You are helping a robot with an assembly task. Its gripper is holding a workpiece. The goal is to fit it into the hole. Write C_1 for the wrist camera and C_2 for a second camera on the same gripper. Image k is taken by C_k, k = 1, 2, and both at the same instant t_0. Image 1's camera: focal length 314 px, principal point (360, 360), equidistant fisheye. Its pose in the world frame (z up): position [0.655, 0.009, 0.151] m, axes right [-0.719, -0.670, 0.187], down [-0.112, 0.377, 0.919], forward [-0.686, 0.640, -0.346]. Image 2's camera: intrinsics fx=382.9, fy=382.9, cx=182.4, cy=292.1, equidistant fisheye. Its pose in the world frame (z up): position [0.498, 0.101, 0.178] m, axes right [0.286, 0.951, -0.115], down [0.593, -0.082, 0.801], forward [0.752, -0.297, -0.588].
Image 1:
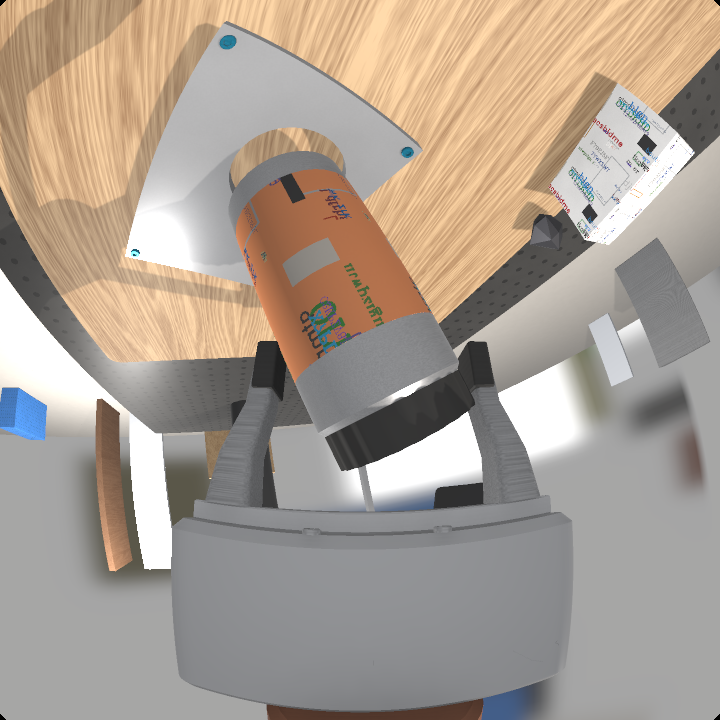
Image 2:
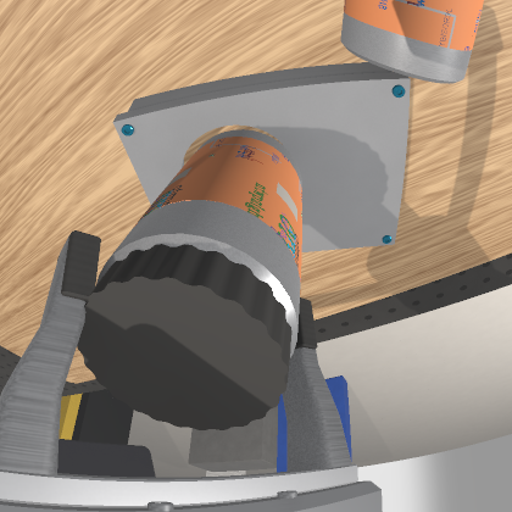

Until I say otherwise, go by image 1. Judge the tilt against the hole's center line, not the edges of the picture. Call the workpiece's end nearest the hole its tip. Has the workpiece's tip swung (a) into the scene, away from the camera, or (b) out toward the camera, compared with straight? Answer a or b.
b

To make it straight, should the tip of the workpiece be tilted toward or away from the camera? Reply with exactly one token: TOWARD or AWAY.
AWAY

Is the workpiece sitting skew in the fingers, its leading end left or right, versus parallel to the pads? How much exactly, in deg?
26° left

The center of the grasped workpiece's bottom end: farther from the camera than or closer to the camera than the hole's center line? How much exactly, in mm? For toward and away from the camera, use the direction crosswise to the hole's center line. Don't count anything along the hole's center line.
3 mm farther

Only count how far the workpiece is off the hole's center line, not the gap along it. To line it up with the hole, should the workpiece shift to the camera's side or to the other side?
the camera's side

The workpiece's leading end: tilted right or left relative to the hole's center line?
left
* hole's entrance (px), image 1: (287, 178)
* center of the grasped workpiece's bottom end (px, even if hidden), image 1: (285, 196)
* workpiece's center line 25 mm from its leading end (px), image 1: (306, 236)
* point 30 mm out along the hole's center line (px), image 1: (290, 220)
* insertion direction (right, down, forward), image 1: [-0.19, -0.92, 0.35]
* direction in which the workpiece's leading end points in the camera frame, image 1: [-0.44, -0.88, 0.18]
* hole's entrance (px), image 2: (237, 173)
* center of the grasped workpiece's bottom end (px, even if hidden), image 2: (244, 184)
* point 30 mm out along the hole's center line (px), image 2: (236, 215)
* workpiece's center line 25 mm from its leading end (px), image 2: (236, 206)
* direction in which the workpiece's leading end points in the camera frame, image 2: [0.27, -0.60, 0.75]
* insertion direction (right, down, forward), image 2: [0.11, -0.80, 0.59]
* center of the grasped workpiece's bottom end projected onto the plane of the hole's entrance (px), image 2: (244, 171)
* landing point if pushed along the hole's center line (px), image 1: (284, 183)
